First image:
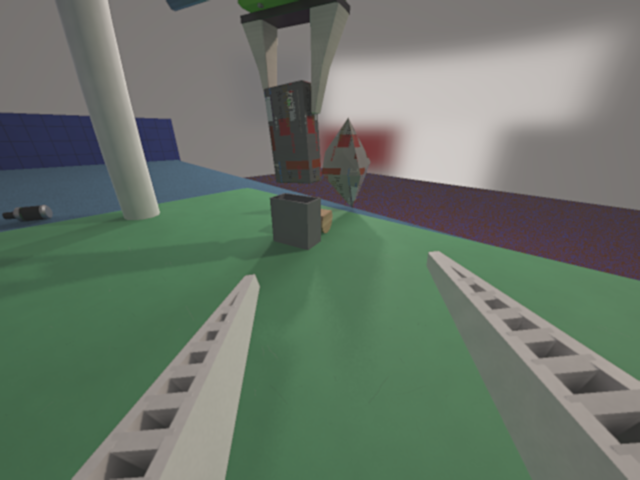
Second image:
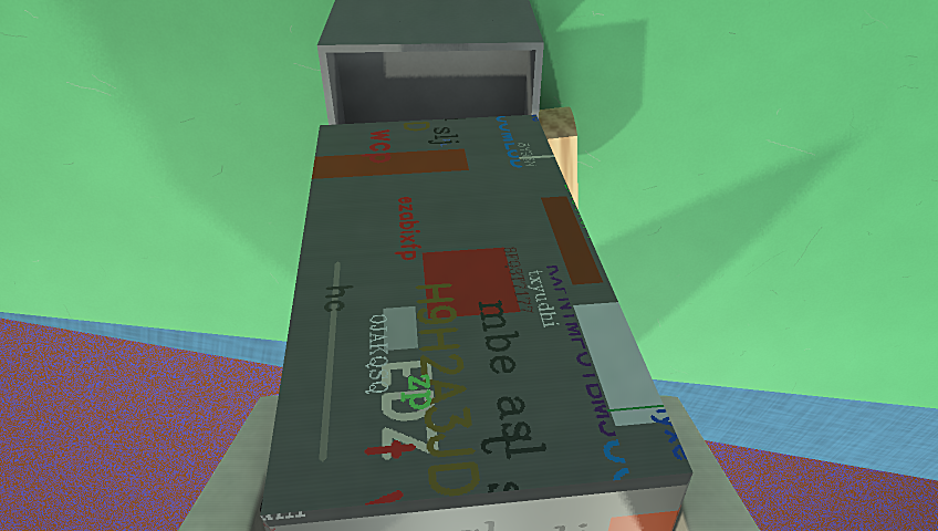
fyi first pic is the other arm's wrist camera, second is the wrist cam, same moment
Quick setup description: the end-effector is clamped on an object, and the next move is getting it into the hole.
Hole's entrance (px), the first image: (295, 197)
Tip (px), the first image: (298, 181)
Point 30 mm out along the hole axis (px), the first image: (294, 168)
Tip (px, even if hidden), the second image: (431, 167)
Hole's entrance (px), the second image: (433, 103)
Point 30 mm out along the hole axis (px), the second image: (432, 172)
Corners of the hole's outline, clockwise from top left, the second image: (325, 52), (535, 50), (529, 148), (339, 151)
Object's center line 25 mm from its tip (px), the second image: (440, 235)
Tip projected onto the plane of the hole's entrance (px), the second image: (431, 131)
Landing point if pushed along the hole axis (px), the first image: (299, 196)
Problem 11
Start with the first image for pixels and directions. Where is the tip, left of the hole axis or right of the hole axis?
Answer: Right
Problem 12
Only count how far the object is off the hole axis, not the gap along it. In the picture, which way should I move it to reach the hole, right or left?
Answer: left
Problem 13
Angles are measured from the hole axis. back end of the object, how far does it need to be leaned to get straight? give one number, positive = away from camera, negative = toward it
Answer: -2°
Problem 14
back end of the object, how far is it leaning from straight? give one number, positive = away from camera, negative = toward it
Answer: +2°
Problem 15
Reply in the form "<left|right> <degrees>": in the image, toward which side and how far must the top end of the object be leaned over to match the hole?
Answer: right 4
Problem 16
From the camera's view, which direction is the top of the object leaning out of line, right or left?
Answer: Left
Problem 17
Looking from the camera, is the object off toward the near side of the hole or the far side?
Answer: Far side
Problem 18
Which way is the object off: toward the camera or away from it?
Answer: Away from the camera, 5.3 mm.
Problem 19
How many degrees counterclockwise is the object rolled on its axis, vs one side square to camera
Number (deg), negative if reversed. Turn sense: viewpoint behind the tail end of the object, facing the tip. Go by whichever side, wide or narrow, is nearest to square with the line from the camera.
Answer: -36
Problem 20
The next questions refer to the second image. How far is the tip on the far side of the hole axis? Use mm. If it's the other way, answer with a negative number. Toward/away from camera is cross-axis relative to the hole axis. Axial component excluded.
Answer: 6.9
